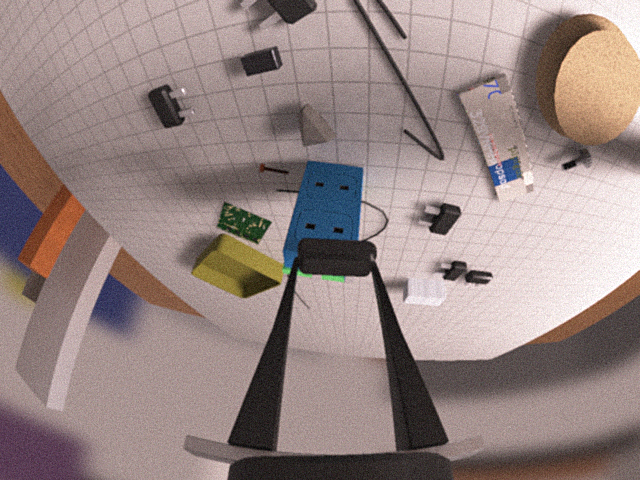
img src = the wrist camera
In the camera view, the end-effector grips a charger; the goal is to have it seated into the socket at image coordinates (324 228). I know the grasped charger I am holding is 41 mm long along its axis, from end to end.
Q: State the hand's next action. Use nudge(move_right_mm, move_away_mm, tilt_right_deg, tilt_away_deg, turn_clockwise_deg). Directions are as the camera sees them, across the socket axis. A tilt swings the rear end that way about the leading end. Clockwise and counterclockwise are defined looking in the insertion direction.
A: nudge(-9.9, 43.9, 0, -1, 6)
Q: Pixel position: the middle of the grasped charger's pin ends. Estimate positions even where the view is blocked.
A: [332, 280]
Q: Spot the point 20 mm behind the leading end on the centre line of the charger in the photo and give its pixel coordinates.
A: [334, 265]
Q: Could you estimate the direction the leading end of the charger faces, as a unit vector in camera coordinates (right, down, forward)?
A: [-0.03, 0.57, 0.82]
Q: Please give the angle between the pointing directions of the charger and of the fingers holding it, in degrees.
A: 68
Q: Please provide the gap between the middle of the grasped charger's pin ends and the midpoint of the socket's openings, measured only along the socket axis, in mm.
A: 1.1
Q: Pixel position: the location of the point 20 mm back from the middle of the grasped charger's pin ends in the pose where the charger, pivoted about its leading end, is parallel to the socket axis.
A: [334, 266]
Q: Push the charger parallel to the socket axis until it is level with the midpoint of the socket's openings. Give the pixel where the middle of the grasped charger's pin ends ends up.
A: [332, 280]
